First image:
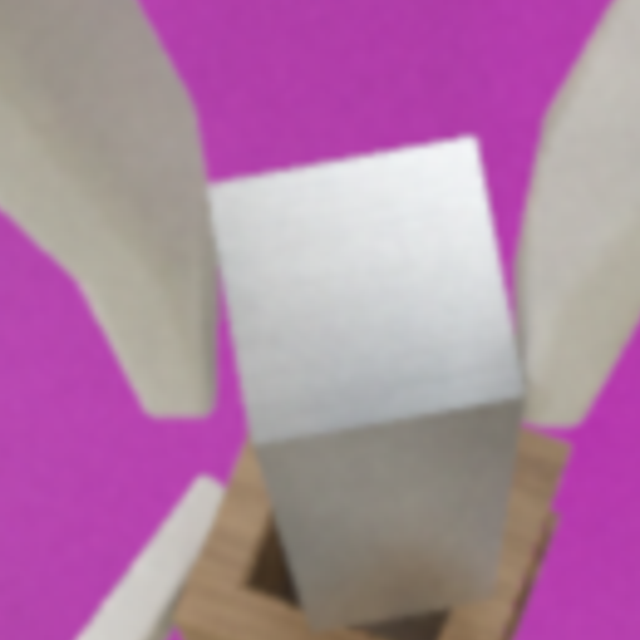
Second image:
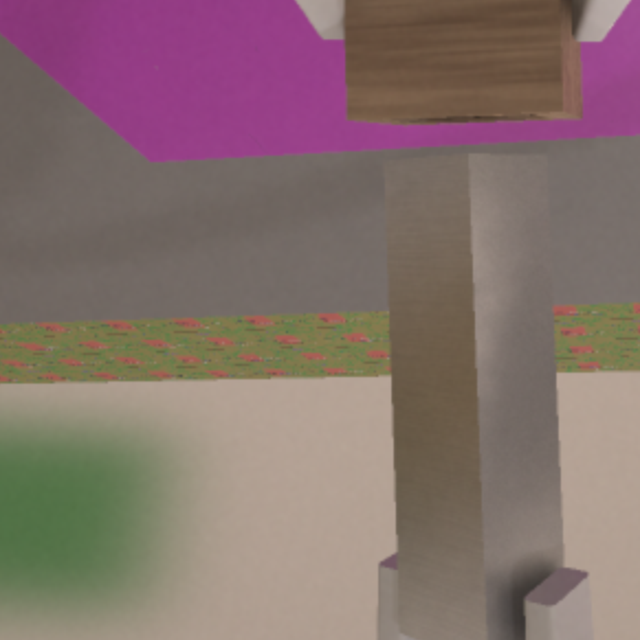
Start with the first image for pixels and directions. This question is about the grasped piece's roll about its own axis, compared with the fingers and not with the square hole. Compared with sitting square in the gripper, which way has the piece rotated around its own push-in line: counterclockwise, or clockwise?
It has rotated counterclockwise, by 11.4 degrees.
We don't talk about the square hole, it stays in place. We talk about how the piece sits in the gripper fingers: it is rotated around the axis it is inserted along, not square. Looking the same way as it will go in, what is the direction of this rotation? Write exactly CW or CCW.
CCW
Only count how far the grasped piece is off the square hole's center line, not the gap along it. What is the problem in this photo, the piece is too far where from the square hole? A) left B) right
B
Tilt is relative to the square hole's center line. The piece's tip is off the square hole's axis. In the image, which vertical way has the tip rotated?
Up
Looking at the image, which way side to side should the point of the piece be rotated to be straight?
Left
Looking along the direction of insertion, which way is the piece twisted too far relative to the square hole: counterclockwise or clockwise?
counterclockwise
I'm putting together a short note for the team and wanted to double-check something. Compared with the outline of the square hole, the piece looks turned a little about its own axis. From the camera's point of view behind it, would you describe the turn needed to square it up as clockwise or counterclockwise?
Clockwise
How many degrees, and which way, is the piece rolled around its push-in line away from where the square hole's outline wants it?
31.3° counterclockwise.
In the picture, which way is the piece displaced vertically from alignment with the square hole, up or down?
Down
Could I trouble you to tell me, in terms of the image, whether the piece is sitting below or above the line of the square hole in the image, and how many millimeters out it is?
Below, 2 mm
